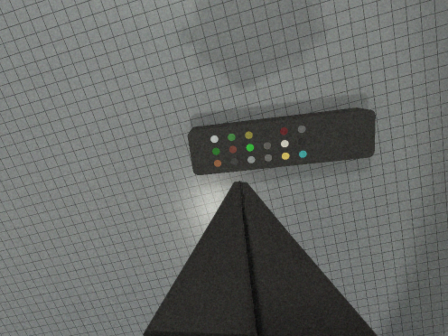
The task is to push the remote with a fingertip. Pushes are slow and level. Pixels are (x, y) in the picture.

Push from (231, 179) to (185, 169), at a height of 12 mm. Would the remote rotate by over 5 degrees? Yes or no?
No
